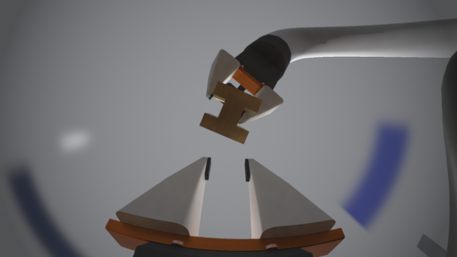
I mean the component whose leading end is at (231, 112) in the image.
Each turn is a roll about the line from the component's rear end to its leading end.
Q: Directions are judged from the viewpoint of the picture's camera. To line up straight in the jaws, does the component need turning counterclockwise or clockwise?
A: clockwise

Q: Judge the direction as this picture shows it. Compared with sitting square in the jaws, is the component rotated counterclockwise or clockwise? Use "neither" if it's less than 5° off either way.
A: counterclockwise

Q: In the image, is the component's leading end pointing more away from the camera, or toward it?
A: toward

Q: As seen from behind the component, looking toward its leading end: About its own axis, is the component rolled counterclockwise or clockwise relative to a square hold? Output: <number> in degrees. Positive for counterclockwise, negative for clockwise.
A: -17

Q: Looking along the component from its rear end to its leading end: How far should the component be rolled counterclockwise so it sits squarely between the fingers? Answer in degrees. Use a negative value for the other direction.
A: 17
